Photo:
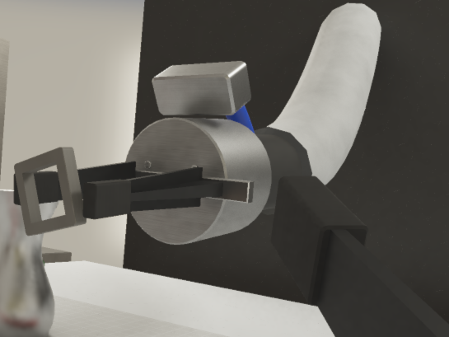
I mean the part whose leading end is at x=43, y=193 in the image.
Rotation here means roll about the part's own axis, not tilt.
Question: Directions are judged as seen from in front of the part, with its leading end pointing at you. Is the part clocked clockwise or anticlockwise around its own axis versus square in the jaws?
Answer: anticlockwise

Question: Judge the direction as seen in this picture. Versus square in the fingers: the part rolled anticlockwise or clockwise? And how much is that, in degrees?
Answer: 17° anticlockwise

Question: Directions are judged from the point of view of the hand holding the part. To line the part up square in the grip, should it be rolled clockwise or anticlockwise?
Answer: anticlockwise

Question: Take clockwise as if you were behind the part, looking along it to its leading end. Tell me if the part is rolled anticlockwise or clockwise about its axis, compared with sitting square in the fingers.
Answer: clockwise
